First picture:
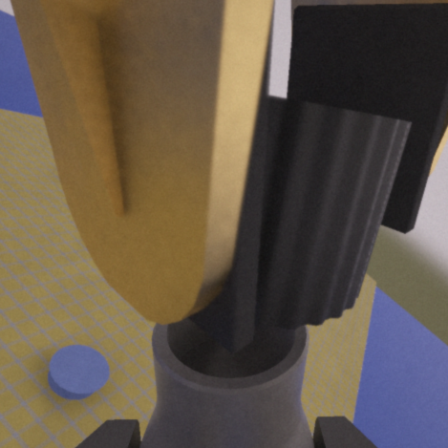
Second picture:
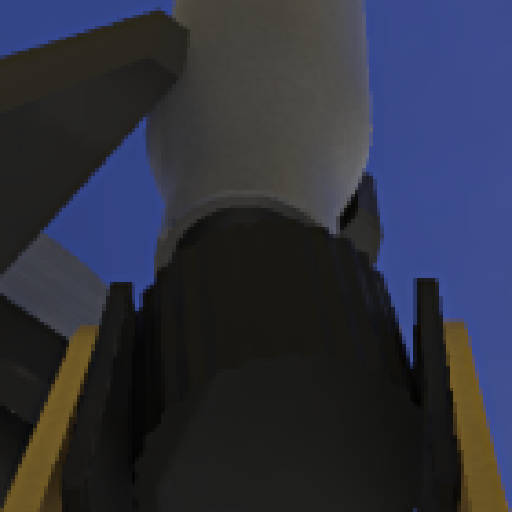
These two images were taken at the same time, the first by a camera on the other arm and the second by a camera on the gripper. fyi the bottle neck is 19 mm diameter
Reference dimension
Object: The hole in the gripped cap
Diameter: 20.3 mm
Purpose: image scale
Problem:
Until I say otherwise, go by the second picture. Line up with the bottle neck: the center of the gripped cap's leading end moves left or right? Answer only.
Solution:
left

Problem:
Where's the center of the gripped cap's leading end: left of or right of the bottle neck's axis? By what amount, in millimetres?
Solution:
right, 2.1 mm

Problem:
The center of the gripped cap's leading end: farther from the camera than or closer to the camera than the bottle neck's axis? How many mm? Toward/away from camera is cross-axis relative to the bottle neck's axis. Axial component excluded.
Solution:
farther, 0.2 mm

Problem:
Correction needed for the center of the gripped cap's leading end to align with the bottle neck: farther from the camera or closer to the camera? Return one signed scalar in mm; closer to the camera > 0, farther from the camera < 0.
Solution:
0.2

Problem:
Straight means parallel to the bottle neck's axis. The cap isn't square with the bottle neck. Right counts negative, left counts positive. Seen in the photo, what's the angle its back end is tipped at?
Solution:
-8°

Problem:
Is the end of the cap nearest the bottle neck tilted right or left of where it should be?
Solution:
left
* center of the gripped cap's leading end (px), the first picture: (250, 261)
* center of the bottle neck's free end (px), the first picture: (232, 326)
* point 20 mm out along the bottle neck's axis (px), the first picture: (237, 168)
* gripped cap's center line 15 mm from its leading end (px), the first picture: (273, 128)
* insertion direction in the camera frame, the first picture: [-0.07, 0.89, 0.44]
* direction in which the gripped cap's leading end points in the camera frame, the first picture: [-0.18, 0.92, 0.35]
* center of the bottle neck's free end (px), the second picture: (246, 271)
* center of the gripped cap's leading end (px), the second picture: (263, 330)
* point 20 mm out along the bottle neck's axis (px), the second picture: (233, 414)
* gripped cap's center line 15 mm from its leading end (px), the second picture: (281, 448)
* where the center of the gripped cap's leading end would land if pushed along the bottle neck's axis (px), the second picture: (267, 273)
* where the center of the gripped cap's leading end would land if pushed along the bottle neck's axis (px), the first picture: (247, 320)
